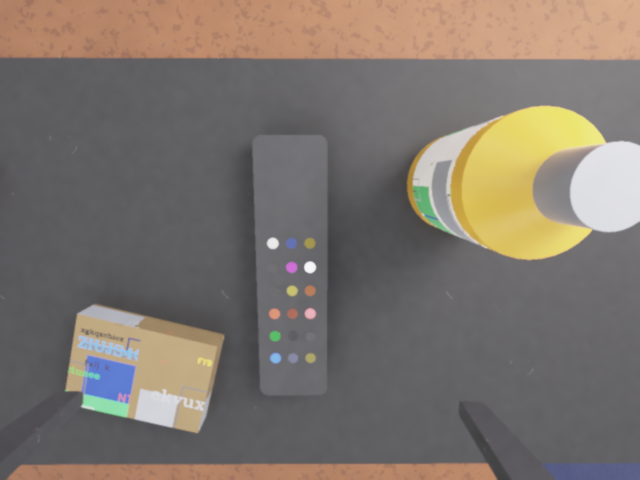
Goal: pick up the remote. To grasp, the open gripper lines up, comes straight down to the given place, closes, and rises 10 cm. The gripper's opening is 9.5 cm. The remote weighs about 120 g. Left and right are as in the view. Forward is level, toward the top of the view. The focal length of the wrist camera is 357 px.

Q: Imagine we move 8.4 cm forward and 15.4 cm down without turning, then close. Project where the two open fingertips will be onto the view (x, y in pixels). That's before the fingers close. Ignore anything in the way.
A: (225, 131) and (373, 136)

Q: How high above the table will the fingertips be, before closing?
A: 1.1 cm

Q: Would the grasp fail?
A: Yes.
